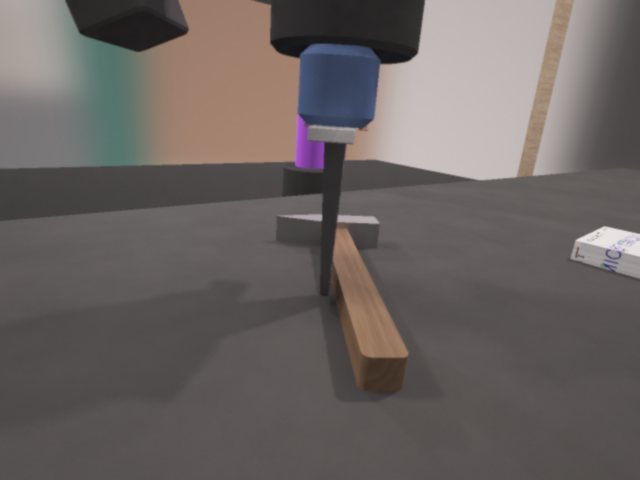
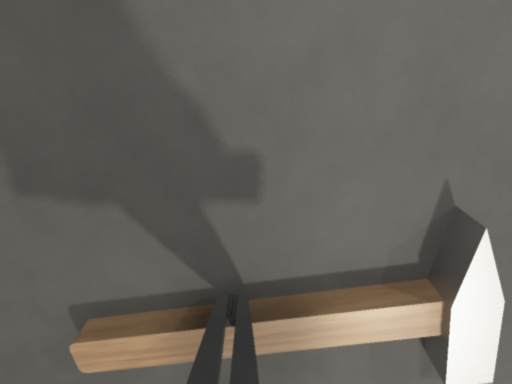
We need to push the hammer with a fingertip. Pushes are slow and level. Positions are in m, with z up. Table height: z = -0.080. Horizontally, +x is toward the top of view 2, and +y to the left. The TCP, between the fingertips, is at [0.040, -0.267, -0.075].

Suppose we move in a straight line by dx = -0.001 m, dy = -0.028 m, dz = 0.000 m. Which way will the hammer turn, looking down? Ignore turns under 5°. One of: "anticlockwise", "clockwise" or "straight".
straight
